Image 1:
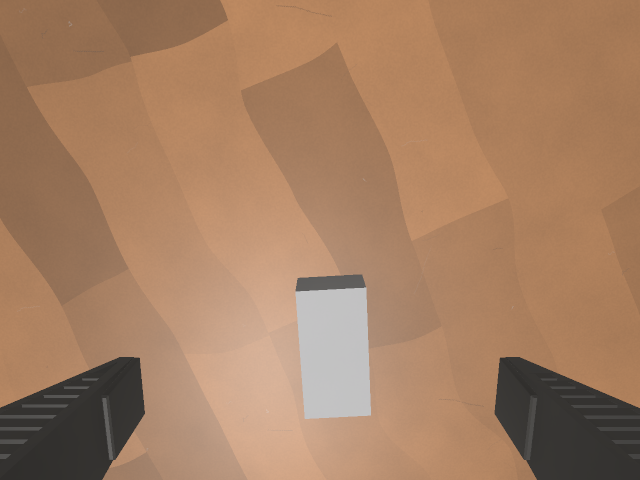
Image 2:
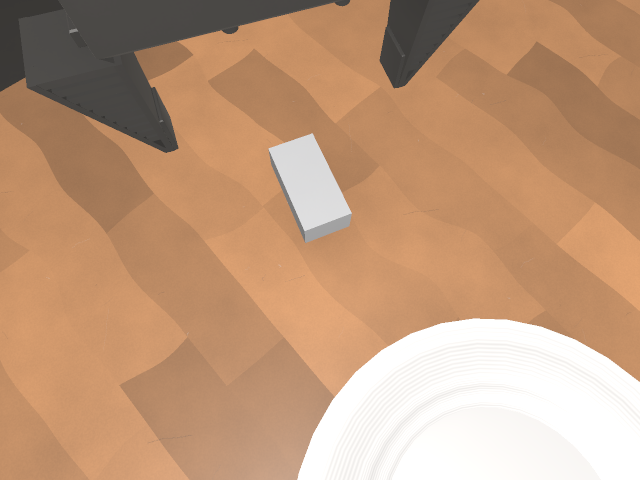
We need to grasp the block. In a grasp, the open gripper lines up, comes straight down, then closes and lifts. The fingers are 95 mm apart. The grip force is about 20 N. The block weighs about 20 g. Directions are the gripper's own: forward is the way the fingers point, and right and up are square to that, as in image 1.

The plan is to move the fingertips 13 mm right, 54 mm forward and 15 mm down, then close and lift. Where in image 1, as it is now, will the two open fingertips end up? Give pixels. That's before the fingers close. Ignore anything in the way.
(232, 345) and (474, 346)

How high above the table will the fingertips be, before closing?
8 mm

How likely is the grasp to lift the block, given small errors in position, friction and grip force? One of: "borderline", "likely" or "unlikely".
likely

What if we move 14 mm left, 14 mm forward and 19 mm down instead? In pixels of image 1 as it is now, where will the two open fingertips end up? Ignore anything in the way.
(119, 417) and (426, 417)

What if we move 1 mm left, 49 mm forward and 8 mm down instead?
(192, 335) and (442, 335)

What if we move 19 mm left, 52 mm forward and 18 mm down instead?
(148, 357) and (391, 357)

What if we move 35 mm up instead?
(130, 258) and (508, 258)

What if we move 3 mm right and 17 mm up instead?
(148, 326) and (513, 326)
